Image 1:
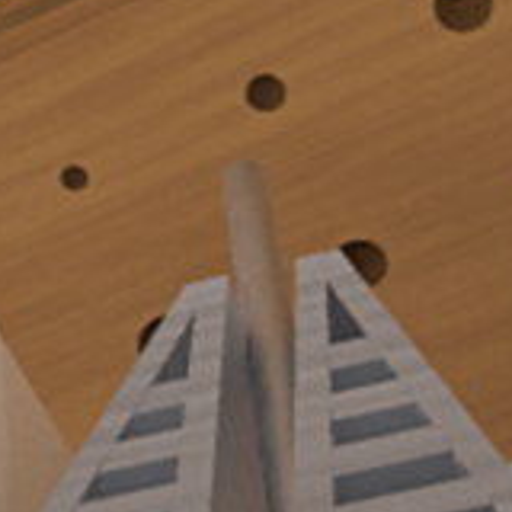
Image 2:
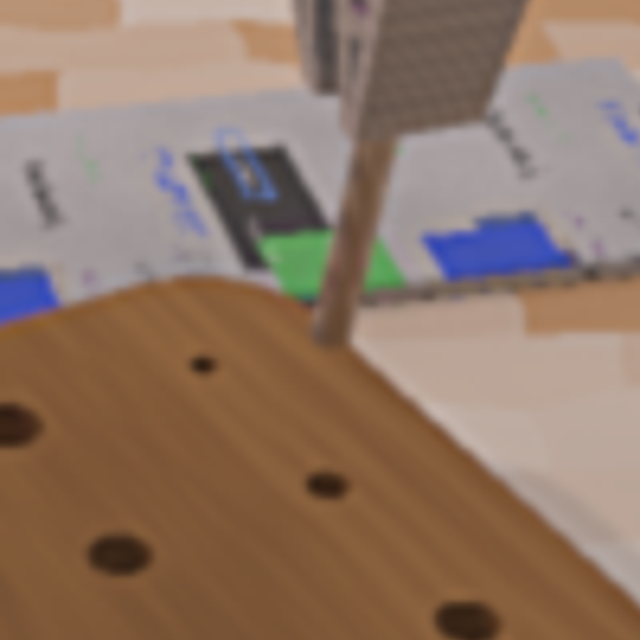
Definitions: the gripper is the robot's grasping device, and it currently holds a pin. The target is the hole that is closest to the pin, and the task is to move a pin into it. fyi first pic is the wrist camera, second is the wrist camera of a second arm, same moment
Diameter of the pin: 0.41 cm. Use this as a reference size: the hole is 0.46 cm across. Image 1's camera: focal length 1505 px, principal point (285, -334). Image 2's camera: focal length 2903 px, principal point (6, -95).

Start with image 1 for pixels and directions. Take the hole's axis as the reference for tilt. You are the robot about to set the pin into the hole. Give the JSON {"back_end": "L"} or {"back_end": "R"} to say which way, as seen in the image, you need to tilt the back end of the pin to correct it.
{"back_end": "L"}
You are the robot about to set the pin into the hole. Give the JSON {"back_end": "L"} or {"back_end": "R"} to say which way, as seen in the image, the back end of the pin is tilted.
{"back_end": "R"}
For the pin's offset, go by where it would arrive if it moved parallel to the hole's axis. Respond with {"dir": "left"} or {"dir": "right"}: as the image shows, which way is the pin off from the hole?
{"dir": "left"}
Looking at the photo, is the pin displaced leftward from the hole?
Yes
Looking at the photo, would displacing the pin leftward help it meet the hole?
No
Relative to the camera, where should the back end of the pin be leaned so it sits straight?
Away from the camera
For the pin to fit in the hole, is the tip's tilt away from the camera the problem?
Yes
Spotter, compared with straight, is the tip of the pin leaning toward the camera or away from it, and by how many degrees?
Away from the camera, 7°
